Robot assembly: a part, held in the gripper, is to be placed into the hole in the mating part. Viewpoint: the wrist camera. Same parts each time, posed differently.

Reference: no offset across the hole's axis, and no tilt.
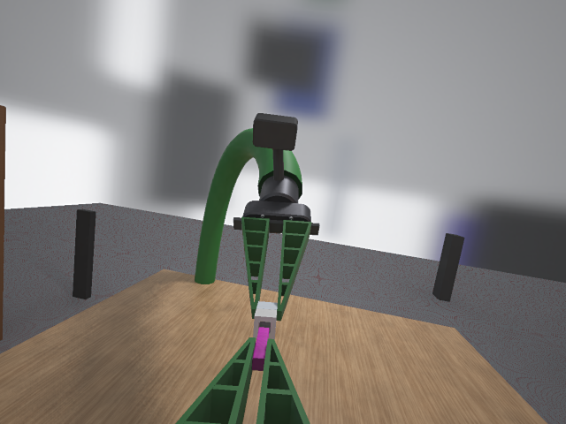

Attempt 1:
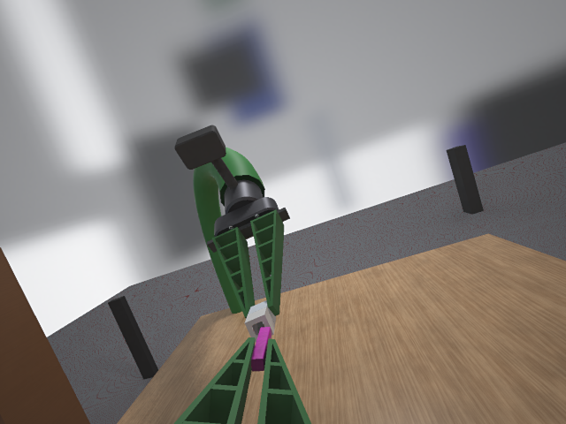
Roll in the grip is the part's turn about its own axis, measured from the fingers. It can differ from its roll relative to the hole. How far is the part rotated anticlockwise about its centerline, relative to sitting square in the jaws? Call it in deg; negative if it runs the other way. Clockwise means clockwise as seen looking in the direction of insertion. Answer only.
11

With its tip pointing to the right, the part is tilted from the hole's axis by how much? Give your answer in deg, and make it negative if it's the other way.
2

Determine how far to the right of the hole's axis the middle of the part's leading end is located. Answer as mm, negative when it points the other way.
5.5

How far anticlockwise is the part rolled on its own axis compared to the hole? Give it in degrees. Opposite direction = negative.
-18

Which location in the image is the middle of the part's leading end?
(266, 332)

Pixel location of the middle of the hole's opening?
(259, 328)

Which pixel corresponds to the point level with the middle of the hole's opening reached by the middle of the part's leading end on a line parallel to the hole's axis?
(266, 328)

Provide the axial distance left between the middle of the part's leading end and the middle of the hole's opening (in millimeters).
5.1 mm

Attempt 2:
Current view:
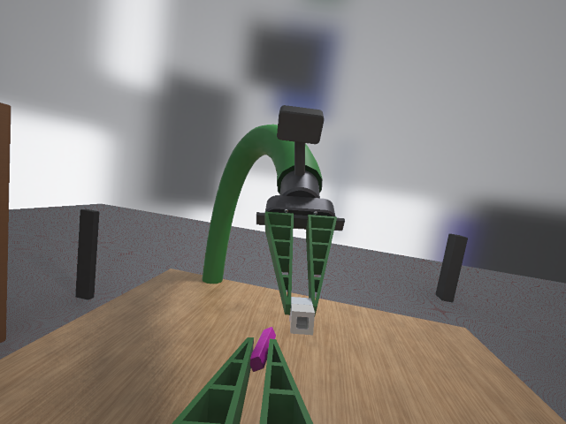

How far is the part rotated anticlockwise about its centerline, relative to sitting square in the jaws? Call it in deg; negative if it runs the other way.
29

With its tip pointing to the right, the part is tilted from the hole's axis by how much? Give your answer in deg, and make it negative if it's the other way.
9

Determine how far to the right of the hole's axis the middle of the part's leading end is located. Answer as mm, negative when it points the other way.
-23.9

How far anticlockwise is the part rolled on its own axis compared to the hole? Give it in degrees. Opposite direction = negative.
29

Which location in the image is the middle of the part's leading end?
(269, 332)

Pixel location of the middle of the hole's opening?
(302, 323)

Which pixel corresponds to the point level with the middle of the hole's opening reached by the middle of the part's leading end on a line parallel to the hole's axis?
(269, 332)

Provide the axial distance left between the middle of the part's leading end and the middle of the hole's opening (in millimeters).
0.9 mm
